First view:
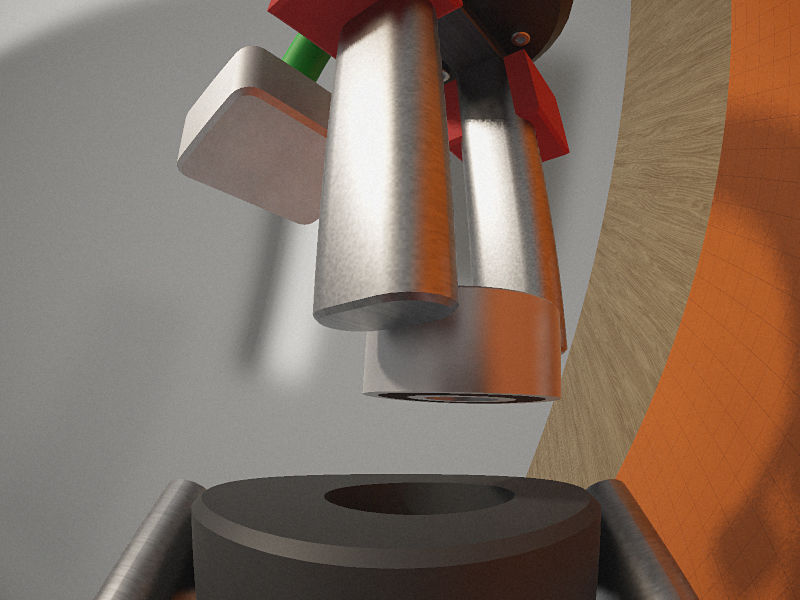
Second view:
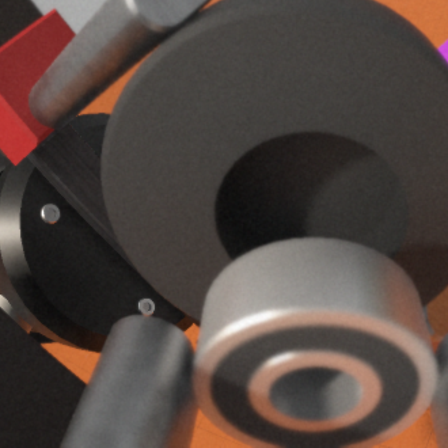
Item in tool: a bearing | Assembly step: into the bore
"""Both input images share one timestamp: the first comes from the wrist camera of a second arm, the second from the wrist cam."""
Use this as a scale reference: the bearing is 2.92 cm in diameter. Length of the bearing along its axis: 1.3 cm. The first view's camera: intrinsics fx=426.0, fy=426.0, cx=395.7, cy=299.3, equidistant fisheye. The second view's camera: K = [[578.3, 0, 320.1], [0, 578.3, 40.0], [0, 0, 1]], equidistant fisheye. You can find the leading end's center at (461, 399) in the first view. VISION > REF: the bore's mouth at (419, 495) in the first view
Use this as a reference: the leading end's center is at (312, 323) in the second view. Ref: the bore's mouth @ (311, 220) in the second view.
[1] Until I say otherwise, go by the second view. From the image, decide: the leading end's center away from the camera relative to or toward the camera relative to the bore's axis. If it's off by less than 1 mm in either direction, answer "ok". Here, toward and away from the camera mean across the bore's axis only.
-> Away
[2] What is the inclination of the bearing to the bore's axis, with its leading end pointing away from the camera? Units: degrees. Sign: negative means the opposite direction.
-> -3
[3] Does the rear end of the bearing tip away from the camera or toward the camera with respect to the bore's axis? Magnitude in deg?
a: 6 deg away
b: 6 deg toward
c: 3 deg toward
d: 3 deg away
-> d
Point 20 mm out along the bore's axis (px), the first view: (419, 369)
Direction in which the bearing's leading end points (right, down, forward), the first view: [-0.06, 0.96, -0.28]
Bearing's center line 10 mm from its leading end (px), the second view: (314, 378)
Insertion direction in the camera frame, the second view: [0.00, -0.24, 0.97]
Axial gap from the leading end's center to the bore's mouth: 14.9 mm
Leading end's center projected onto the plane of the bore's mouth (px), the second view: (313, 260)
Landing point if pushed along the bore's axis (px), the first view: (462, 498)
